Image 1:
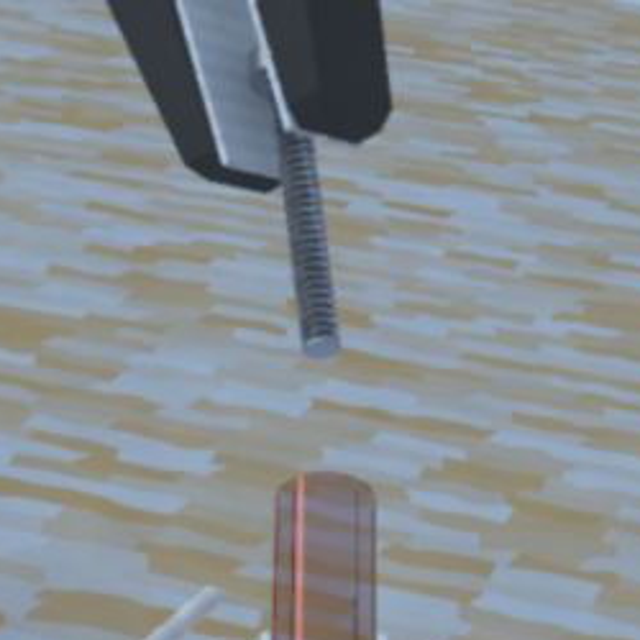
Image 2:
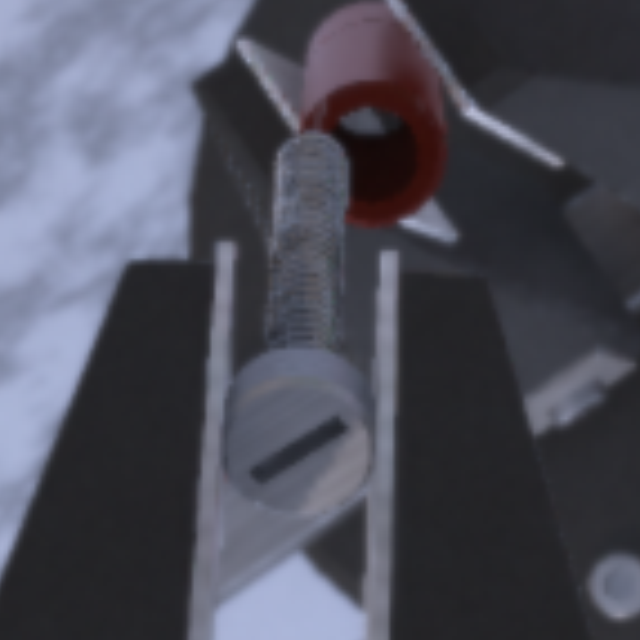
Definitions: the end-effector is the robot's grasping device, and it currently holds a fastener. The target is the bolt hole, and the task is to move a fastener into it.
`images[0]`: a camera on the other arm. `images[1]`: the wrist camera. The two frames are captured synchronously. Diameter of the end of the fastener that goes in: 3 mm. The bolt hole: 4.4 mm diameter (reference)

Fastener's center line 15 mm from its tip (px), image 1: (299, 174)
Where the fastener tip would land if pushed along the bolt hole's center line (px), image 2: (317, 97)
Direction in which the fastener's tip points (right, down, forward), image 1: [0.11, 0.94, -0.33]
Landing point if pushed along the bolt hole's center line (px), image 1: (319, 524)
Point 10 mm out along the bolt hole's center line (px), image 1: (326, 378)

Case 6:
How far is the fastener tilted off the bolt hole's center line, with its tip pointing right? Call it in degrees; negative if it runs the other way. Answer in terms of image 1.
7

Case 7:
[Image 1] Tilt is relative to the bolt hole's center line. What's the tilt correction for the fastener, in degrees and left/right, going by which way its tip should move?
7° left
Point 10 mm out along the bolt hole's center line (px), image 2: (371, 200)
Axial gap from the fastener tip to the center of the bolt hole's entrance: 15 mm
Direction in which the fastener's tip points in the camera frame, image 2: [0.02, -0.43, 0.90]
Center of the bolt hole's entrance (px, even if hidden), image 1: (325, 495)
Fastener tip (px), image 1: (321, 350)

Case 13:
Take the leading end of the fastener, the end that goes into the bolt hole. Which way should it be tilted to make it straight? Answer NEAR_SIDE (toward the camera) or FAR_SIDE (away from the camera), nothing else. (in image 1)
NEAR_SIDE

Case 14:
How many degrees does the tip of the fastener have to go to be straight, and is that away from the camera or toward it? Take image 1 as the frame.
10°, toward the camera

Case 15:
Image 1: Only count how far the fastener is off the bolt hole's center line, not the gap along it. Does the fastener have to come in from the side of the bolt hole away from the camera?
Yes

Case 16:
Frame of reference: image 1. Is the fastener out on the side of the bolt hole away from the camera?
Yes
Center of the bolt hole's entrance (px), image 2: (371, 155)
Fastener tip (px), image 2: (312, 162)

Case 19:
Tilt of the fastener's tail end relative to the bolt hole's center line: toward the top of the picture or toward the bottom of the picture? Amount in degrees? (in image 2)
Down, 12°

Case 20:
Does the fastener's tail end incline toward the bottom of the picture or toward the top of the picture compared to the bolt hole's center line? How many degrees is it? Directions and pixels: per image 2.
Down, 12°
